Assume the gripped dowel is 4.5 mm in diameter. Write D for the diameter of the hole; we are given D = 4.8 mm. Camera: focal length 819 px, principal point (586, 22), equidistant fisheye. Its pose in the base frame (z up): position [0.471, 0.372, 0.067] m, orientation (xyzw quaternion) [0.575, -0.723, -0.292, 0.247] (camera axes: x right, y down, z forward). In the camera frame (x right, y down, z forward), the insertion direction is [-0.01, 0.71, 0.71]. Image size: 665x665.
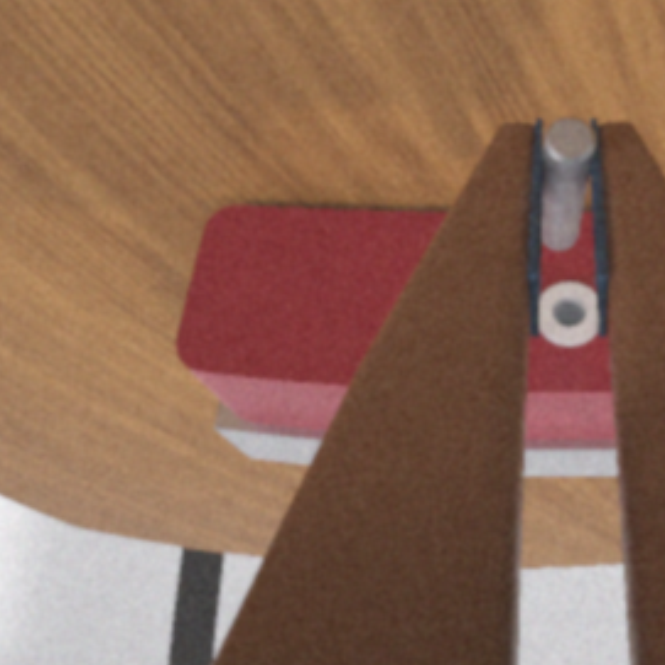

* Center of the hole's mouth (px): (569, 311)
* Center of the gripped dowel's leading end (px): (558, 233)
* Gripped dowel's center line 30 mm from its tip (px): (570, 140)
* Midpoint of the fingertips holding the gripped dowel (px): (566, 146)
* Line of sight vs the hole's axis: 25 degrees
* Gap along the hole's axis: 17 mm
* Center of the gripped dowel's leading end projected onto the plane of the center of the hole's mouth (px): (560, 294)
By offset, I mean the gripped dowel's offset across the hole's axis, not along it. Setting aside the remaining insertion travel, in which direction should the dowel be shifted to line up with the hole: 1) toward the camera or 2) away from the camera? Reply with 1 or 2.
1
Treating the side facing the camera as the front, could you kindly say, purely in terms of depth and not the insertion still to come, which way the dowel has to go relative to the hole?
Toward the front
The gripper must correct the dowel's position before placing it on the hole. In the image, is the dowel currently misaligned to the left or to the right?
To the left
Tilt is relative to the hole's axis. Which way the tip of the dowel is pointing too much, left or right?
It points too much to the left.
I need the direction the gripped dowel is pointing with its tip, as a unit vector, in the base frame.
[-0.93, 0.27, -0.25]
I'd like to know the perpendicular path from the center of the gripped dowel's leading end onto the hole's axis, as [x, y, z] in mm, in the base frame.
[-0.3, -1.2, 2.6]
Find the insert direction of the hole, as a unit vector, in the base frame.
[-0.97, 0.23, 0.00]
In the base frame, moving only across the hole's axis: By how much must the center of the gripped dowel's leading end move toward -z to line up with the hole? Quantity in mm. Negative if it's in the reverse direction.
-3
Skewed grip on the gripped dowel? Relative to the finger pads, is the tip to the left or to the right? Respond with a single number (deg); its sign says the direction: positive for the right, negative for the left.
-3
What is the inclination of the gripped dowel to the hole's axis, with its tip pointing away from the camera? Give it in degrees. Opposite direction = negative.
14
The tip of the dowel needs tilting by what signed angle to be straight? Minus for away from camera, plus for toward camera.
+14°
